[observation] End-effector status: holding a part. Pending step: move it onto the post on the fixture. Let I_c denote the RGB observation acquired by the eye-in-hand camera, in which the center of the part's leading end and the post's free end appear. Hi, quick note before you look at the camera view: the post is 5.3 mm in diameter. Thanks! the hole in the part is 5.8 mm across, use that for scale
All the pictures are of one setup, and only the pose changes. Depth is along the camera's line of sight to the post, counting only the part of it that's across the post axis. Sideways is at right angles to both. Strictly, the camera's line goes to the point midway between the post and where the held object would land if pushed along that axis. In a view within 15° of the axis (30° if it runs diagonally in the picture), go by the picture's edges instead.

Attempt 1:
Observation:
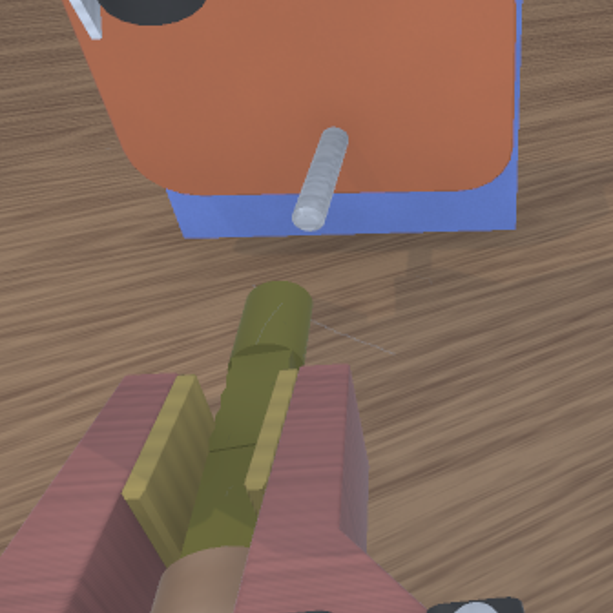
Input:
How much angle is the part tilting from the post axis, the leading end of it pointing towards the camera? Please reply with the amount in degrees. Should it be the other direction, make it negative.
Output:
-7

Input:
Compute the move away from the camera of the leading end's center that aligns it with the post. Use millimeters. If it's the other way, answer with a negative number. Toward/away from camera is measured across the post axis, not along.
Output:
-5.5
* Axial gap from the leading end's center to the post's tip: 13.4 mm

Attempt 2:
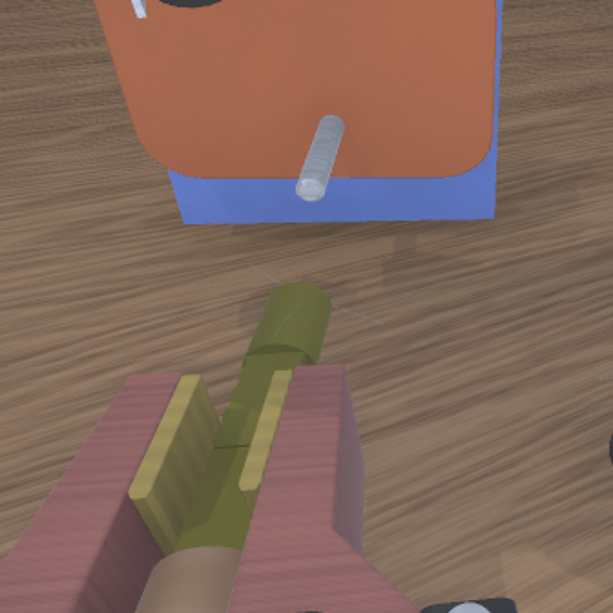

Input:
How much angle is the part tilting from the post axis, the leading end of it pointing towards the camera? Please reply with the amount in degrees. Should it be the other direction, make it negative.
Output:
-3

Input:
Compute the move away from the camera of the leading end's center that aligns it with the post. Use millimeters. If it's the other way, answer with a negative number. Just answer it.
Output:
-1.4
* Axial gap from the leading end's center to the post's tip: 27.2 mm

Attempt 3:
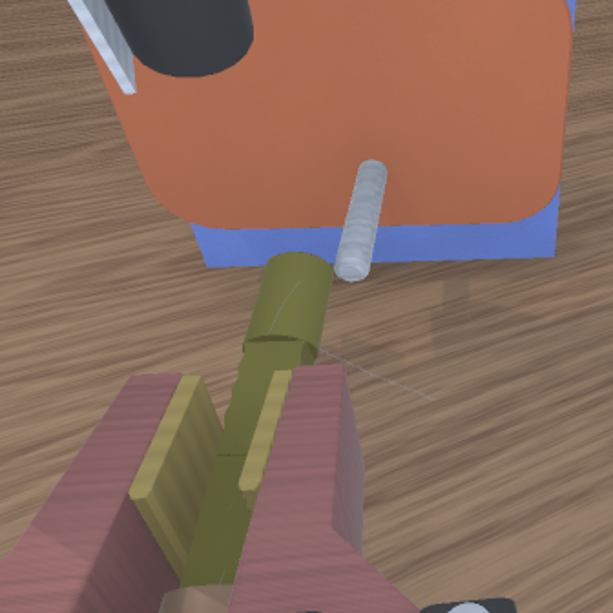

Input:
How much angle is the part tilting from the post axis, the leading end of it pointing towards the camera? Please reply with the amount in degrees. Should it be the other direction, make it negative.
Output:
11

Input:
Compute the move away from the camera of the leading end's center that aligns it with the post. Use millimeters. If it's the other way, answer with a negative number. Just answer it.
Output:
0.2
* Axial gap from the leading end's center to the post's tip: 1.0 mm

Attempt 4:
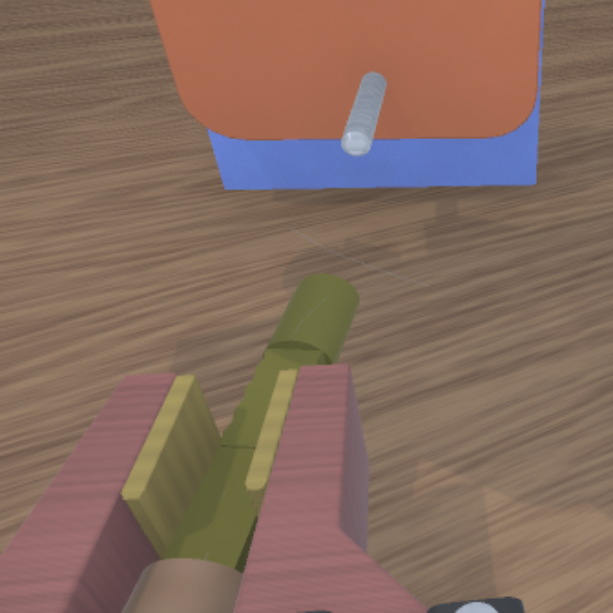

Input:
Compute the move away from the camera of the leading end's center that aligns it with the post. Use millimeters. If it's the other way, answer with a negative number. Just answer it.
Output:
-9.9
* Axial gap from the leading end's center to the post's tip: 28.0 mm

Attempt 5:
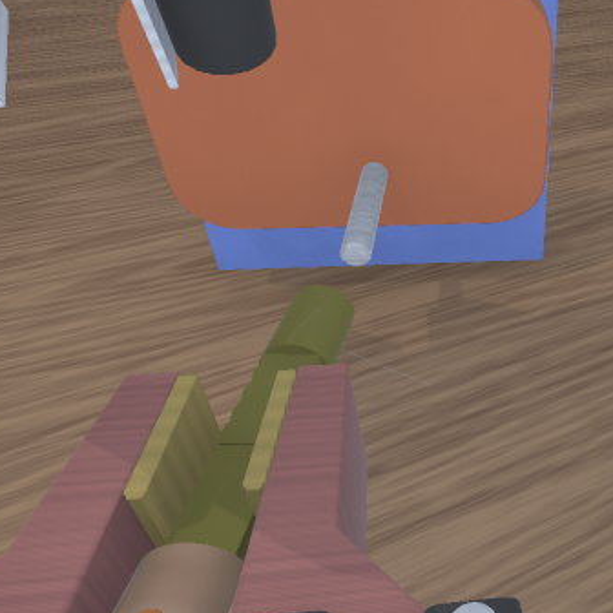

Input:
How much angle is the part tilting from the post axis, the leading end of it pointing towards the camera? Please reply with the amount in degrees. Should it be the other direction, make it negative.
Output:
-4

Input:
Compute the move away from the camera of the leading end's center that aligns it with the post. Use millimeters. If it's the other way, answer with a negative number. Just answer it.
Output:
-1.1
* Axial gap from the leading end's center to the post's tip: 11.6 mm

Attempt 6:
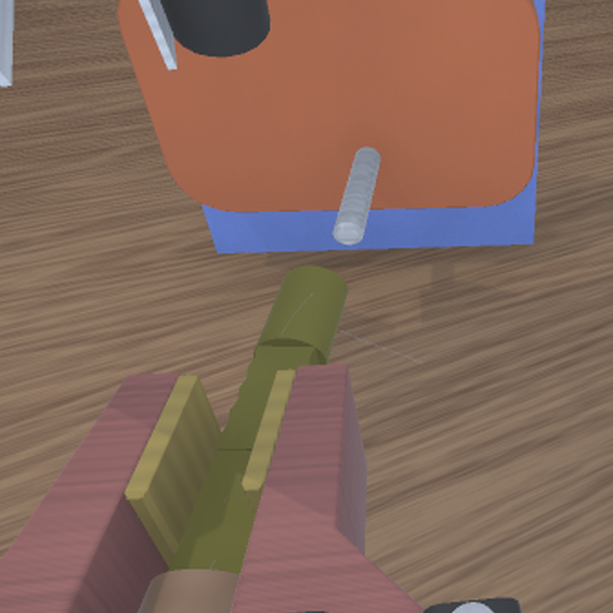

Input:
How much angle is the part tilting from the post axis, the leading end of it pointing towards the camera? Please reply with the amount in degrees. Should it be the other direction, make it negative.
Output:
6

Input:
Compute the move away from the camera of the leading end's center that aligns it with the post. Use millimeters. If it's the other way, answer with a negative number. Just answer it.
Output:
3.5
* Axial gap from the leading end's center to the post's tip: 16.6 mm
